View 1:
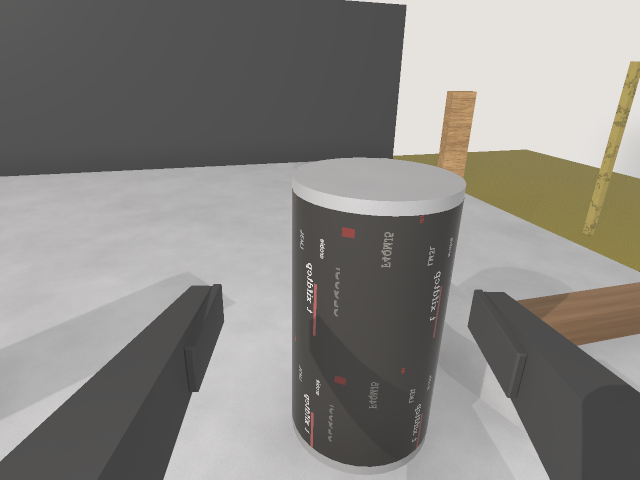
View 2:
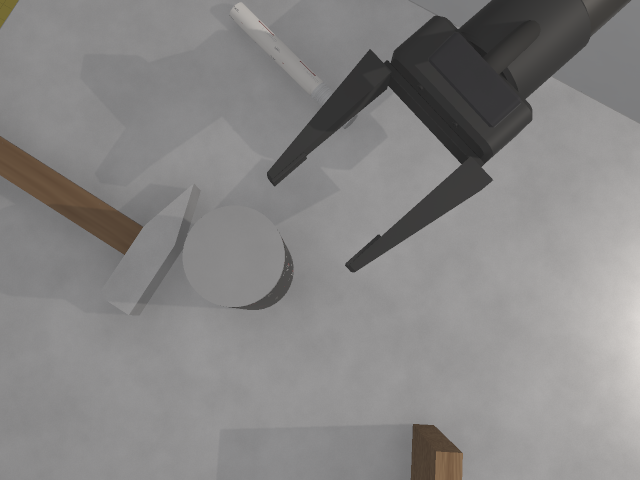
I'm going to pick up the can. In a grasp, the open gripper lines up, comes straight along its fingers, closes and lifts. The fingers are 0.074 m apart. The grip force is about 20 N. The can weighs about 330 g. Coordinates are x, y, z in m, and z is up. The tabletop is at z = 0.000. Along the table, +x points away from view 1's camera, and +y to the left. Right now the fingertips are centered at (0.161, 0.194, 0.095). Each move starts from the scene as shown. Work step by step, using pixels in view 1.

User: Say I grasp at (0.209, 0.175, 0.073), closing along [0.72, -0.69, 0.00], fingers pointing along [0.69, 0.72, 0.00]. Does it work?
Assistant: Open fingertips: (323, 327) and (428, 265)
Their height above the table: 0.073 m
Way in: clear.
The fingers overlap it by 0.026 m from their tips.
Width at the pads: 0.063 m
Once gripped, the pads press on it about 15° from head-on.
Weight: about 330 g
Center of mass: (366, 310)
The pads can hold that.
Answer: Yes.

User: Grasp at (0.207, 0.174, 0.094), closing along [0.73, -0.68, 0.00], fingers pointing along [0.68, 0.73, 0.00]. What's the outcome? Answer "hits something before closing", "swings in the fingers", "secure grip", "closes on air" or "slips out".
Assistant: Open fingertips: (328, 279) and (435, 226)
Their height above the table: 0.094 m
Way in: clear.
The fingers overlap it by 0.024 m from their tips.
Width at the pads: 0.062 m
Once gripped, the pads press on it about 20° from head-on.
Weight: about 330 g
Center of mass: (366, 310)
The pads can hold that.
Answer: secure grip
